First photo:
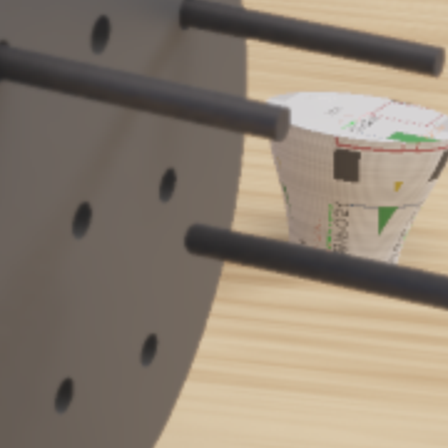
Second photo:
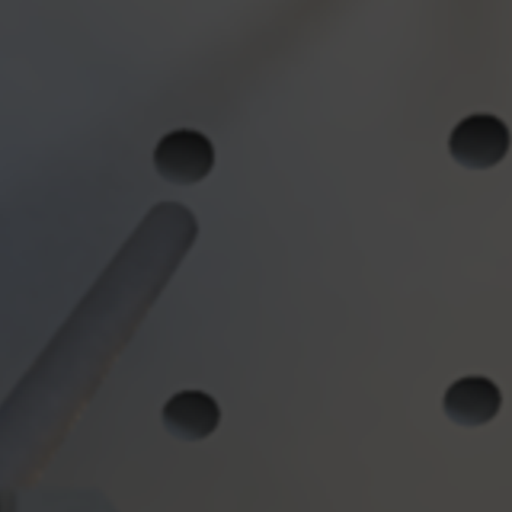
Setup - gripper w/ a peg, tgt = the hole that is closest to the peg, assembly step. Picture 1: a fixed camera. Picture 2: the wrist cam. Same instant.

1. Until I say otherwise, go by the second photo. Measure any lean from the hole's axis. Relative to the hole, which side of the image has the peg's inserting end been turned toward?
Right

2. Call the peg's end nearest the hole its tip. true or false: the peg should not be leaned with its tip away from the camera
true

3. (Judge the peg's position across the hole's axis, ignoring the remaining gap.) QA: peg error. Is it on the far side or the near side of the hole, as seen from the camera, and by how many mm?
Near side, 3 mm

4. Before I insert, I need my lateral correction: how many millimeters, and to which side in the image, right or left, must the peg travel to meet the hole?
2 mm, right

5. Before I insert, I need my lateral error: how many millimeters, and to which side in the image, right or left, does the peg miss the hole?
2 mm, left

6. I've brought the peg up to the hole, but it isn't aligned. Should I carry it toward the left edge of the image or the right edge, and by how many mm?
The right edge, 2 mm
